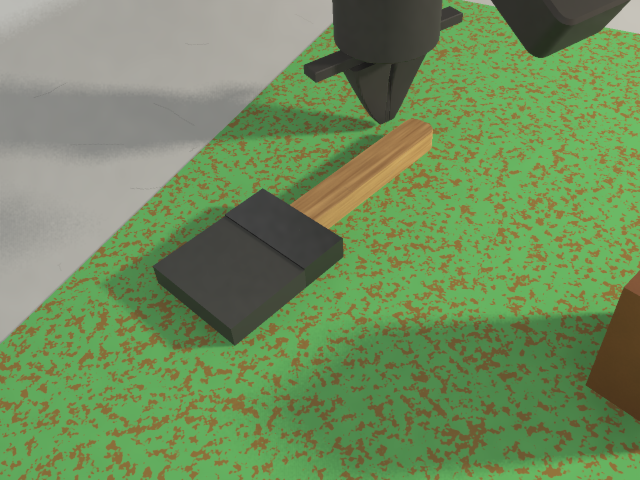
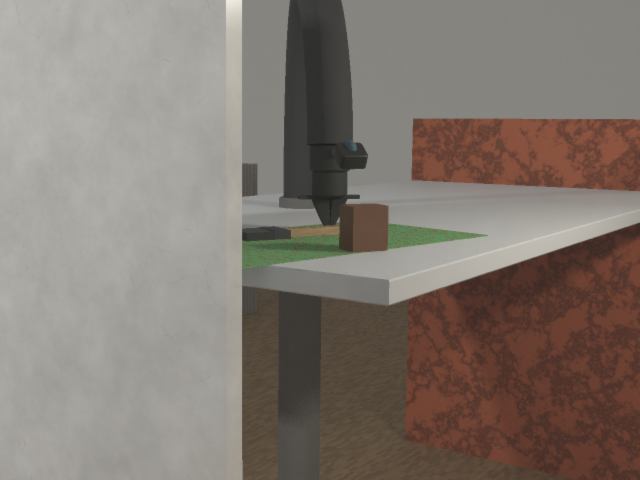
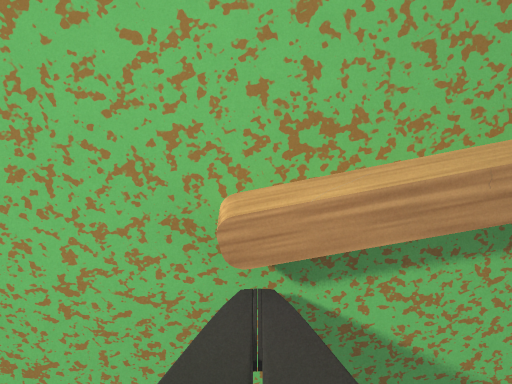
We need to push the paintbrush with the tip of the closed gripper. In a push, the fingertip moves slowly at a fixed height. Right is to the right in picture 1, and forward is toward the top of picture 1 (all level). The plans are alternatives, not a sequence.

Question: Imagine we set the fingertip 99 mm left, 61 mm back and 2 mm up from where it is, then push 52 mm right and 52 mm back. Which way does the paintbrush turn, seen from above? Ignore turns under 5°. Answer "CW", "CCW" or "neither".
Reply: CCW

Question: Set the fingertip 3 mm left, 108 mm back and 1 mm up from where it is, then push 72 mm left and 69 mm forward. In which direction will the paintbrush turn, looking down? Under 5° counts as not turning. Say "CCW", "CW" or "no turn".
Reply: CCW

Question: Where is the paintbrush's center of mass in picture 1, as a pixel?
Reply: [294, 227]

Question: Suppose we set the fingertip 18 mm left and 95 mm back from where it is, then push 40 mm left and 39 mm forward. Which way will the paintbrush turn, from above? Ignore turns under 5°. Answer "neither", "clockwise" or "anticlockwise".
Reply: anticlockwise

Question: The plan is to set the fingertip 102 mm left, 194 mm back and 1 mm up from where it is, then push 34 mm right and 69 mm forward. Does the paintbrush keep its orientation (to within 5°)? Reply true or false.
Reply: true

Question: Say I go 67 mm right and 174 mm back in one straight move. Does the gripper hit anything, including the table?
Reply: Yes.

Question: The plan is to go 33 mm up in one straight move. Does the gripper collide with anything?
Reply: No

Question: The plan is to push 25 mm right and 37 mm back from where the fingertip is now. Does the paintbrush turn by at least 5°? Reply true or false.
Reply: true

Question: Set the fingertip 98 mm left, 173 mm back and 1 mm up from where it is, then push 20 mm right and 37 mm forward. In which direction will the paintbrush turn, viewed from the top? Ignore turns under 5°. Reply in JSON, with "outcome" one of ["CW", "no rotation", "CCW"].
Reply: {"outcome": "no rotation"}

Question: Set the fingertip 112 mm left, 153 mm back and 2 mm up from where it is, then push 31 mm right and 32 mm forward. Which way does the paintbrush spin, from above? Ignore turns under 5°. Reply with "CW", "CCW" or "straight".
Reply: straight

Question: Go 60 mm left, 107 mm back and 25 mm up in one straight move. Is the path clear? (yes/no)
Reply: yes

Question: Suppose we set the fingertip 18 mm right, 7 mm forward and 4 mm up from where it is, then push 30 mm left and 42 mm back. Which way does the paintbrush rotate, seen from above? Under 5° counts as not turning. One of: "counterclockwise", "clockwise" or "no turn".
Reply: no turn

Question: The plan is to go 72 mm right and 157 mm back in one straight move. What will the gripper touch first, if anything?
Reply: The paintbrush

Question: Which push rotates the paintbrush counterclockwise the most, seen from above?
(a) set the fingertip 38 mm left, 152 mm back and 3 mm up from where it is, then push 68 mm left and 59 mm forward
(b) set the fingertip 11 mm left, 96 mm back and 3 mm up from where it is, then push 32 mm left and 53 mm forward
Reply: (b)
